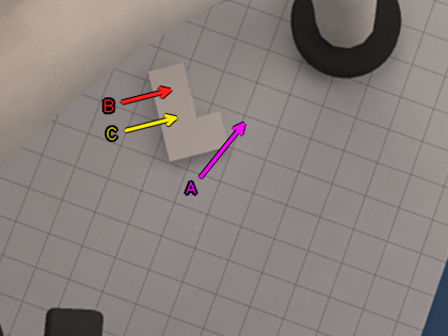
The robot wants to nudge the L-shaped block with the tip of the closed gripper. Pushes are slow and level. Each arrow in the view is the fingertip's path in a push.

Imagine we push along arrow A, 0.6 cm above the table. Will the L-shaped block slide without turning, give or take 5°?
No
